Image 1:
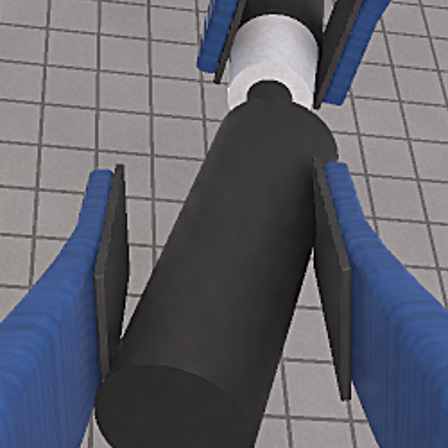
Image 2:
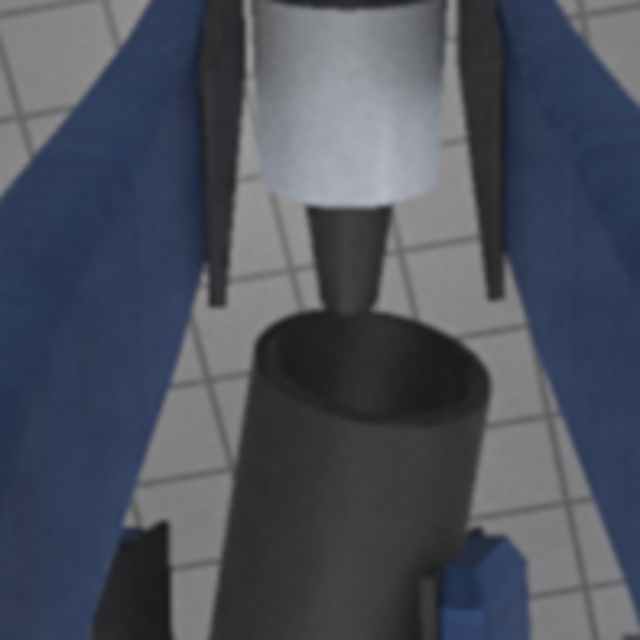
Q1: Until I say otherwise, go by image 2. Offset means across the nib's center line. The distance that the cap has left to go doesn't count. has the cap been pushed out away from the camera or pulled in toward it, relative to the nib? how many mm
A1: pulled in toward the camera, 0.7 mm

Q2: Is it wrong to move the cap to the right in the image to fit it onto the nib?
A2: Yes

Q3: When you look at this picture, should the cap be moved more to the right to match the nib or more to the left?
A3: left

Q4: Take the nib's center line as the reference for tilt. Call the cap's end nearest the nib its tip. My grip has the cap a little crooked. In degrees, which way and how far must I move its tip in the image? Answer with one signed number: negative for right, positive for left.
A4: 9°

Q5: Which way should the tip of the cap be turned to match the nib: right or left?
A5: Left

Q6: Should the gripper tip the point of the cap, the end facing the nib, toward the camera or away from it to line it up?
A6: Away from it

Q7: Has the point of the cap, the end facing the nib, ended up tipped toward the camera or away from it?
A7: Toward the camera
